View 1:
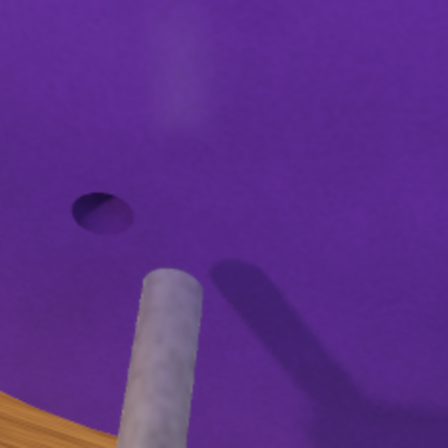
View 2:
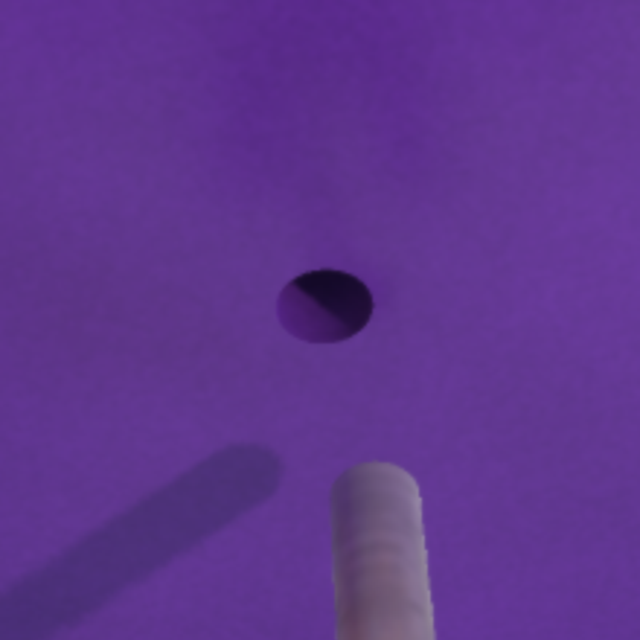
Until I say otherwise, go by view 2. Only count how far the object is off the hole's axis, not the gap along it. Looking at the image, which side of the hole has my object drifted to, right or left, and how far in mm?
Right, 2.0 mm
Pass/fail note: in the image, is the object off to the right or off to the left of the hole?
Off to the right
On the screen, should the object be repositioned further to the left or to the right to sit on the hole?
It should be repositioned further to the left.
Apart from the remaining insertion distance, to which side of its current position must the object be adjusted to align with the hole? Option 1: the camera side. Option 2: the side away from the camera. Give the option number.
1
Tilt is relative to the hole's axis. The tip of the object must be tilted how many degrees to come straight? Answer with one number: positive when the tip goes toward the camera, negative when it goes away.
+4°
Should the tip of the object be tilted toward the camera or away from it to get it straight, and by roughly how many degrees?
Toward the camera, 4°
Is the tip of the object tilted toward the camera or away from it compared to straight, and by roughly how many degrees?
Away from the camera, 4°
